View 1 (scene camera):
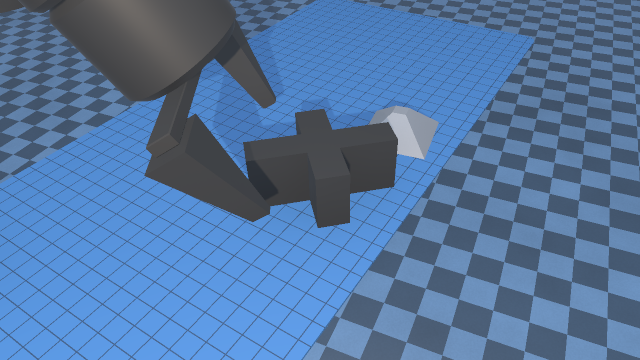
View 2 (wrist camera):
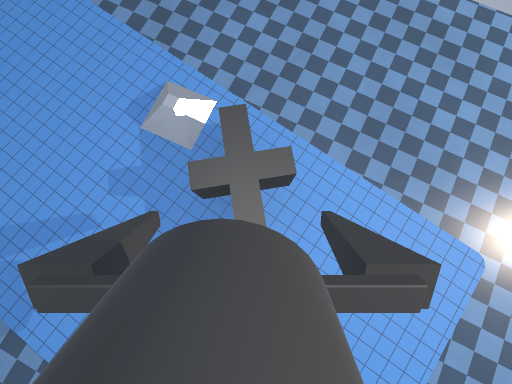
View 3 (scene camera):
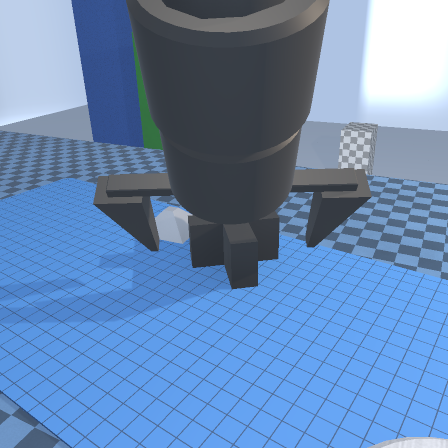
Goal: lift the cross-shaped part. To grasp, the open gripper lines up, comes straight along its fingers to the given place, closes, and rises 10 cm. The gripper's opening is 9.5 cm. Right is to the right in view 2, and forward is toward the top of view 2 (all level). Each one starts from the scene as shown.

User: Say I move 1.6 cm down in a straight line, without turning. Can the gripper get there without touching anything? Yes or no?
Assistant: Yes

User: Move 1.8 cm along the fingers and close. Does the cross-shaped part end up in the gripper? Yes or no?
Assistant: Yes

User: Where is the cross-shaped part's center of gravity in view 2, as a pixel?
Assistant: [243, 174]

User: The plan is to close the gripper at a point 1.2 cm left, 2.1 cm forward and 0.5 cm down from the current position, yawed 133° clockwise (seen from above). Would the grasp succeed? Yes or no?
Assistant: Yes

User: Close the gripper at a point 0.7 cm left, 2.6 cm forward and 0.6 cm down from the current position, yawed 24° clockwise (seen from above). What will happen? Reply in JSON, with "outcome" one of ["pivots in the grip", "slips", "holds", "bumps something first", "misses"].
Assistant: {"outcome": "holds"}

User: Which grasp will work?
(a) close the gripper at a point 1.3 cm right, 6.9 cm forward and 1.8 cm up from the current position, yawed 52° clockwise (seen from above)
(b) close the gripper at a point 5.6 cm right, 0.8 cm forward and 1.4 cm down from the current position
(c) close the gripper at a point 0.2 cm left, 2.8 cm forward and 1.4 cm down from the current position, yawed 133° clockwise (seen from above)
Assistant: (c)

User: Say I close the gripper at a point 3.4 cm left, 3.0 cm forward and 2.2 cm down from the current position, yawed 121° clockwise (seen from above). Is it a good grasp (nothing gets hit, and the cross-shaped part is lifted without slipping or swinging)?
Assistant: No.

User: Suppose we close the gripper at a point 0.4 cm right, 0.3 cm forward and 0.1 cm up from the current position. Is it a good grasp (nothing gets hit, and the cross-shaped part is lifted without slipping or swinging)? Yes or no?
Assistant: Yes

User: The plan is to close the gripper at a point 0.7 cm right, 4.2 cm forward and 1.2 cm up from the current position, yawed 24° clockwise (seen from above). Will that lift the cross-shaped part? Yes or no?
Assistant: No

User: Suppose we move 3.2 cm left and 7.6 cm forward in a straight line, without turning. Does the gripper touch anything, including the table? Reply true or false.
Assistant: true

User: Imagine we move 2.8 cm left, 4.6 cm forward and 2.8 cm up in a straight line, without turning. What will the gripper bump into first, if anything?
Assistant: Nothing

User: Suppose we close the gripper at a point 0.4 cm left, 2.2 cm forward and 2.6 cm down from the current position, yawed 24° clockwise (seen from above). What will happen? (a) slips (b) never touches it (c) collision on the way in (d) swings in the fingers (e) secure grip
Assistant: c
